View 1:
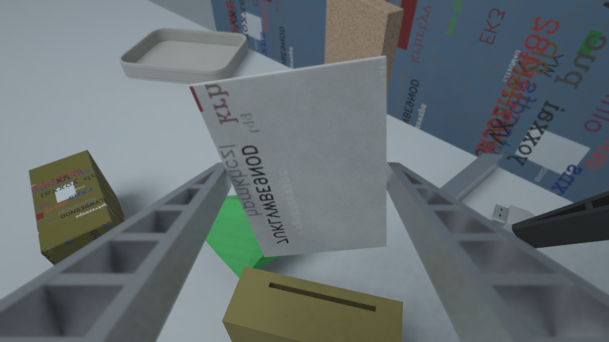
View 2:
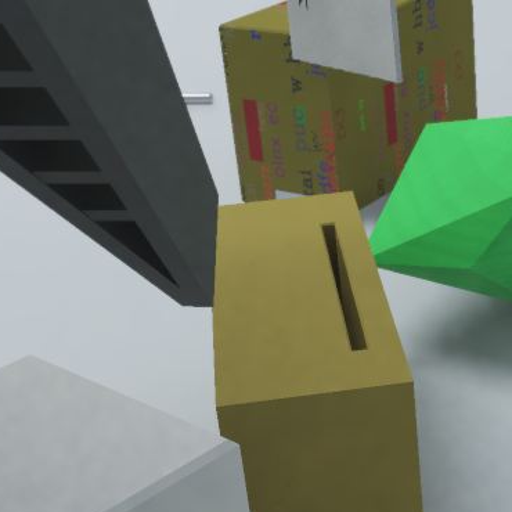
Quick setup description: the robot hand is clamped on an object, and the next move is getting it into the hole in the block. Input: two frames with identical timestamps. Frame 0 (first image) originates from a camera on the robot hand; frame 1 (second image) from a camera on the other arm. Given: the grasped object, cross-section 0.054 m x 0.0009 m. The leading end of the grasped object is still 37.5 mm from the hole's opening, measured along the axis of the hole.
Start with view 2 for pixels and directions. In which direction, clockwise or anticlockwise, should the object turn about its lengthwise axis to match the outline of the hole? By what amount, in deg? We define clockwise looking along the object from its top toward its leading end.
clockwise, 14°
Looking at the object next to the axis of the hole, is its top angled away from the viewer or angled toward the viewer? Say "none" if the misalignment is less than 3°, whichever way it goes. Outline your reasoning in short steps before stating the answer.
Leading end at (341, 69)
10 mm back along its center line: (335, 6)
If it were straight, that would be at (336, 8)
The difference has a component of 2.2 px away from the viewer
At about 1.4 px/mm, that's 2.2 / 1.4 = 1.6 mm
Its top leans asin(1.6 / 10) = 9° that way, so its leading end points toward the viewer
Answer: away
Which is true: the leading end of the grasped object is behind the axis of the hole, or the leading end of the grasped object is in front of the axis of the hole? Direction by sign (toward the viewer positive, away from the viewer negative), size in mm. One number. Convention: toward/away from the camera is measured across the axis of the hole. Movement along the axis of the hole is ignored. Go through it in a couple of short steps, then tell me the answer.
View 2: leading end at (341, 69), hole at (342, 279)
View 1: leading end at (324, 251), hole at (321, 296)
Let g be the gap along the axis, d the offset away from view 2's camera, and s the offset to the right in view 2
s ≈ 3.3 mm
In view 2 it looks 34.5 mm out along the axis: 0.91 g + 0.41 d = 34.5
In view 1 it looks 0.1 mm across the axis (right is positive): -0.98 d + 0.22 s = 0.1
Solving: g = 37.6 mm, d = 0.6 mm
Answer: -0.6
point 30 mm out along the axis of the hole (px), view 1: (323, 266)
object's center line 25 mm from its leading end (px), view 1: (316, 215)
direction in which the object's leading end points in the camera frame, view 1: [0.16, 0.73, 0.67]
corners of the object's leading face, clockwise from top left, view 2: (295, 59), (299, 59), (399, 81), (393, 82)
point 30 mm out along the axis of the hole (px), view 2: (326, 116)
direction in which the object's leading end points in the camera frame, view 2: [0.08, 0.94, 0.34]
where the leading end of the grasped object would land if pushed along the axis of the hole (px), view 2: (360, 276)
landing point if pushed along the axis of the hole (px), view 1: (322, 289)
